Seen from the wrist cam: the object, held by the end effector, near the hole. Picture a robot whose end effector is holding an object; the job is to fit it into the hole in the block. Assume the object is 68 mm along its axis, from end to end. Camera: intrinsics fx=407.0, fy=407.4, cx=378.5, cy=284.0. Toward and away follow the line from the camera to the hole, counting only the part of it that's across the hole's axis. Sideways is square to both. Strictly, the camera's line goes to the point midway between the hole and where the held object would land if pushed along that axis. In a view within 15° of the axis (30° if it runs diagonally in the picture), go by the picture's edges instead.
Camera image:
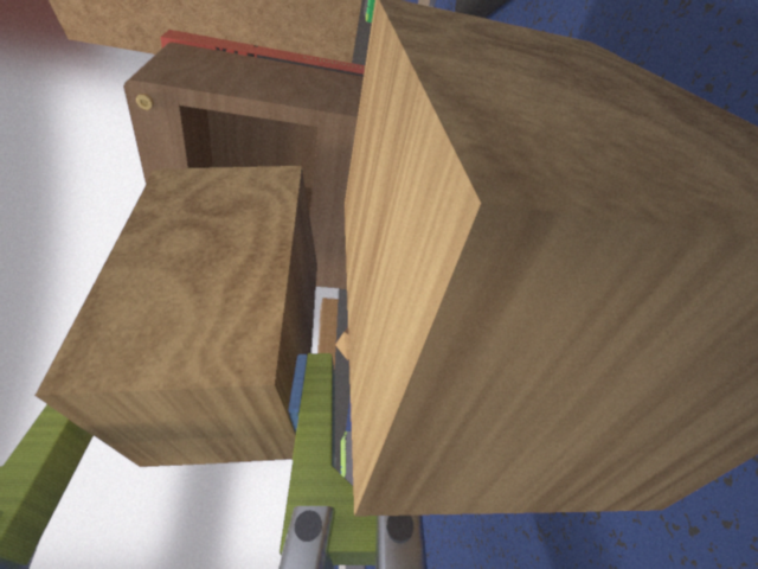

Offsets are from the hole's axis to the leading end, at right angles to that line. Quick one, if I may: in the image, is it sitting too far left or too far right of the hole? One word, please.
right
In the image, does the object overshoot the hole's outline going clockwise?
No.
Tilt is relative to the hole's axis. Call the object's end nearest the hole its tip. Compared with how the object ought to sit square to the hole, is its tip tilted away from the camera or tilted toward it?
Toward it
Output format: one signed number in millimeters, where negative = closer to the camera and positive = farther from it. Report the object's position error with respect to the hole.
6
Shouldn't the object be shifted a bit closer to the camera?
Yes
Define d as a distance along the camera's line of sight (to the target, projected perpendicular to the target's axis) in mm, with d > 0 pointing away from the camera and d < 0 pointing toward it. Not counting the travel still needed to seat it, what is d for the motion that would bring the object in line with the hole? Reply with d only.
-6
